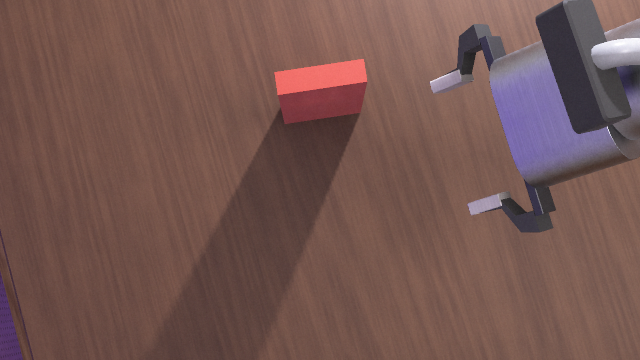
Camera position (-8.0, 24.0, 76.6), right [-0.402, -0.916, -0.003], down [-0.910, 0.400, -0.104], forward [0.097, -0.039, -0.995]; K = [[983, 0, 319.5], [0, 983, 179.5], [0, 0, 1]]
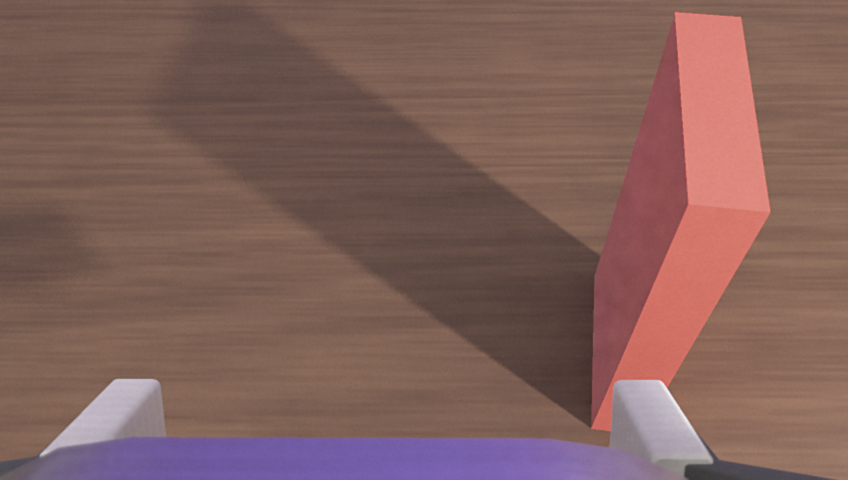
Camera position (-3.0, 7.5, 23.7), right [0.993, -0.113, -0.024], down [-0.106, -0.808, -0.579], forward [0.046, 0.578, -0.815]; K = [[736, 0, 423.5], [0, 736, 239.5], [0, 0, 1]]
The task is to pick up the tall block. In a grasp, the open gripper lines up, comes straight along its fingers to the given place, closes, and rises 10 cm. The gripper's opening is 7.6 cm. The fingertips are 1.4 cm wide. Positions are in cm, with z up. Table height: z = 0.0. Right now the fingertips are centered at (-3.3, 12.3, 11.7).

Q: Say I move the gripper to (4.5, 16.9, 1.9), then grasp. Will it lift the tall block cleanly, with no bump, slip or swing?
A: Yes

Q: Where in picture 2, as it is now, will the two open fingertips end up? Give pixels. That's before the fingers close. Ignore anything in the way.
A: (520, 371) and (759, 372)

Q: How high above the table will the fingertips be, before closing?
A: 1.9 cm
